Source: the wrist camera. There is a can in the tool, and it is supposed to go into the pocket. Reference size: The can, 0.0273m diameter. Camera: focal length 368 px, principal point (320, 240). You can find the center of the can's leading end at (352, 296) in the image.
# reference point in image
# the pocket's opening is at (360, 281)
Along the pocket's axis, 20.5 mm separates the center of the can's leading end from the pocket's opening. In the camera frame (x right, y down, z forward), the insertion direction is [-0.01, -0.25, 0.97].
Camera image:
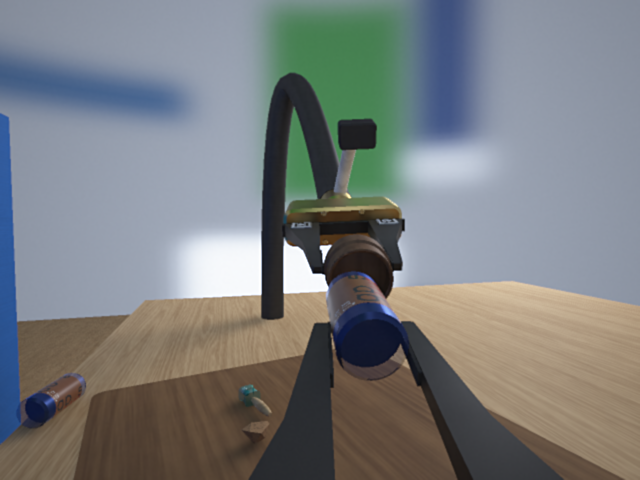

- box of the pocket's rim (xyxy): [331, 252, 389, 308]
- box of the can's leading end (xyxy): [329, 274, 374, 317]
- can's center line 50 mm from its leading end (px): (369, 340)
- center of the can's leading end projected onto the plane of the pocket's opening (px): (348, 281)
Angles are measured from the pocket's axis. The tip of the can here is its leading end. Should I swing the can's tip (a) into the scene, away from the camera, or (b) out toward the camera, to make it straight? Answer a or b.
b
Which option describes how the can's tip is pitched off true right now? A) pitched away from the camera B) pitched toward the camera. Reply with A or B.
A
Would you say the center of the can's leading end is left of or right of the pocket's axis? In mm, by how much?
left, 6.8 mm
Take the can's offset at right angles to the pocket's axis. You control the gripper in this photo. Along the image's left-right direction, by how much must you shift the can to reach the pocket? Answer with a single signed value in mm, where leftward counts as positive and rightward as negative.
-6.8 mm
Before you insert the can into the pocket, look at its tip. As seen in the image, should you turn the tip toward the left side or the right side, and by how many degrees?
The right side, 3.0 degrees
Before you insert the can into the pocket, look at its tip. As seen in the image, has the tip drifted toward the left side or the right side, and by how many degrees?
The left side, 3.0 degrees
